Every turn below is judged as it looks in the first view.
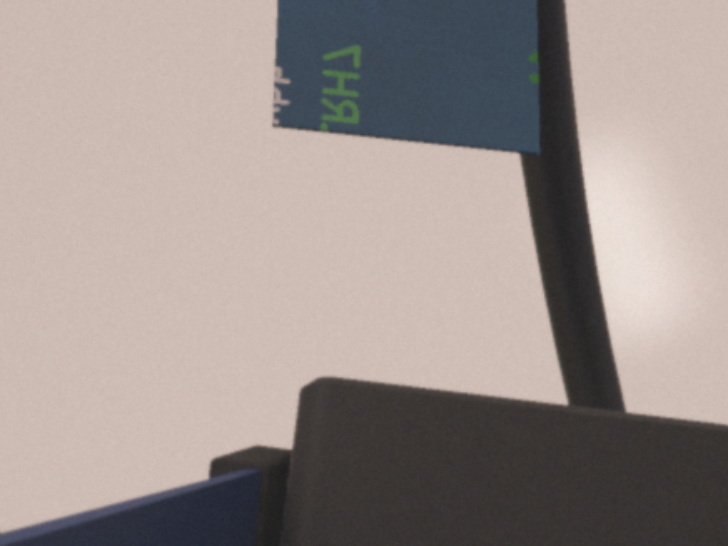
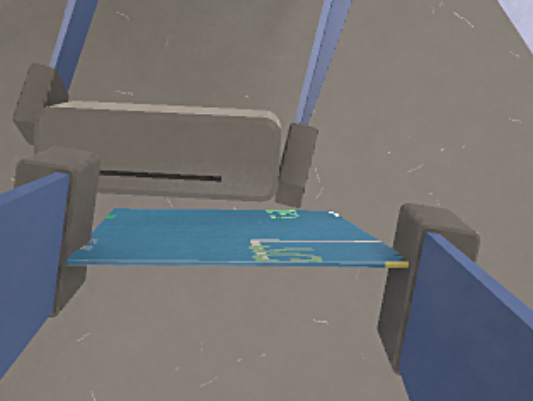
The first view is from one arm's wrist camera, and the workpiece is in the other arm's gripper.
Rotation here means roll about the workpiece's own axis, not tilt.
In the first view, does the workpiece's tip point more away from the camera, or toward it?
Toward
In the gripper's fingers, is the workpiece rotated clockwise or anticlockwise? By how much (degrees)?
8 degrees clockwise
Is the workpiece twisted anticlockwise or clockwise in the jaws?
Clockwise
